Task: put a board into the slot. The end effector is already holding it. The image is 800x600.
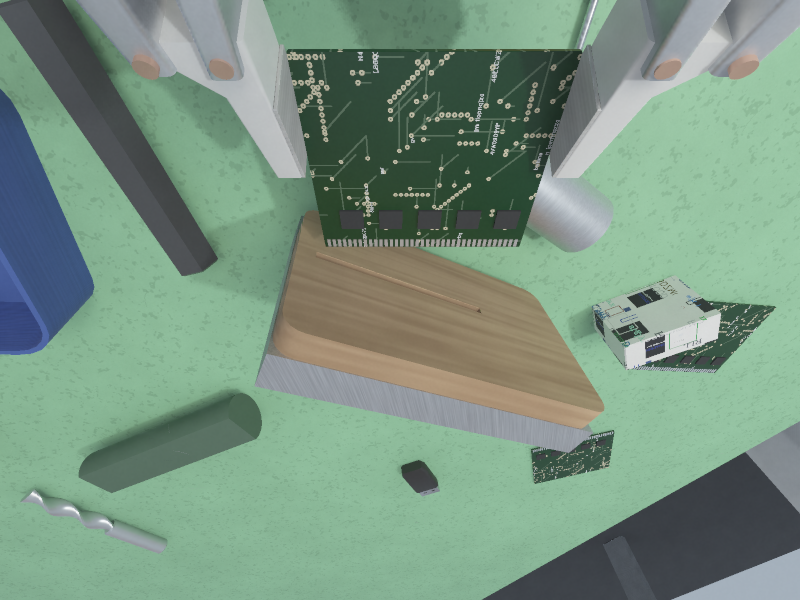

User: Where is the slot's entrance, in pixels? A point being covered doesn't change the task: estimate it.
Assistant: (405, 284)
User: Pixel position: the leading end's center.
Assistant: (422, 245)
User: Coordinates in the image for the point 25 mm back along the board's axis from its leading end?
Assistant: (425, 191)
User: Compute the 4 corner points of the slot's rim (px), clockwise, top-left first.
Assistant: (316, 252), (479, 308), (481, 313), (316, 256)
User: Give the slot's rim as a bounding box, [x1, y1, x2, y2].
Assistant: [316, 252, 481, 313]
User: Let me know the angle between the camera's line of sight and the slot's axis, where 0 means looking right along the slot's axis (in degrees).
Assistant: 61
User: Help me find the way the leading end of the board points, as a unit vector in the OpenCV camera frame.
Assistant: [0.00, 0.64, 0.77]
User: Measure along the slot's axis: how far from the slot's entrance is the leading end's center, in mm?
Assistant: 20.4 mm
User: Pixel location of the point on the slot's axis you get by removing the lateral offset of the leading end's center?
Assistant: (427, 245)
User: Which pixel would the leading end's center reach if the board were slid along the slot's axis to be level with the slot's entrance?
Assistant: (399, 285)
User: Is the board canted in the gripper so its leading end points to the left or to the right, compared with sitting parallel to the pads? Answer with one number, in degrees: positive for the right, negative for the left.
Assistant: 0
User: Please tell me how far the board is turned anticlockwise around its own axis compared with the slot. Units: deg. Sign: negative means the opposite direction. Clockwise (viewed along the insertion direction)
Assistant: -3
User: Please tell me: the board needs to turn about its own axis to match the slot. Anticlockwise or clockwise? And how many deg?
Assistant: 3° anticlockwise
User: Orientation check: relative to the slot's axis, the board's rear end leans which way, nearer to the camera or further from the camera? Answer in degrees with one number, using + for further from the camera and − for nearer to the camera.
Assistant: -23
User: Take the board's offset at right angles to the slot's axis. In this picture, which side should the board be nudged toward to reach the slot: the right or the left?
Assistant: It should be nudged toward the right.
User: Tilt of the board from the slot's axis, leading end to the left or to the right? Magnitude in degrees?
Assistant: 19° right
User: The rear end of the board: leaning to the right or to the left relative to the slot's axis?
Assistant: Left
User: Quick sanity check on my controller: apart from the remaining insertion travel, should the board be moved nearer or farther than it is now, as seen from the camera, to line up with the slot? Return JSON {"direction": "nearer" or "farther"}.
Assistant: {"direction": "farther"}
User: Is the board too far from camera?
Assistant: No
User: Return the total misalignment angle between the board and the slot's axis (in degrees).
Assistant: 30
